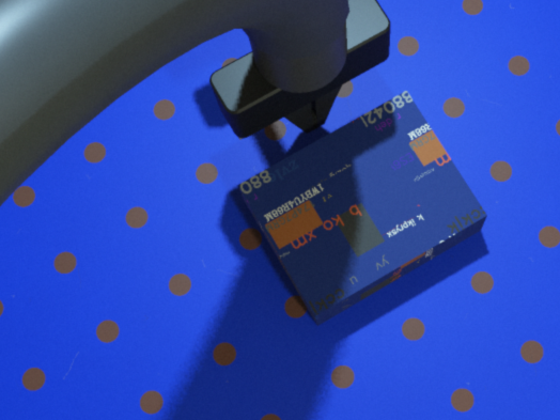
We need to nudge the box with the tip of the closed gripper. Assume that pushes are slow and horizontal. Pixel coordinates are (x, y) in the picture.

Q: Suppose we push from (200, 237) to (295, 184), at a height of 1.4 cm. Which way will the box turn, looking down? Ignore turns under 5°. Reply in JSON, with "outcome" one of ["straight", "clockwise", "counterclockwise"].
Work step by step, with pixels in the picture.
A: In the picture, it goes mostly right.
The center of mass is at (362, 208).
The push's line passes above the center of mass.
Pushing right, above the center of mass, turns it clockwise.
Answer: {"outcome": "clockwise"}
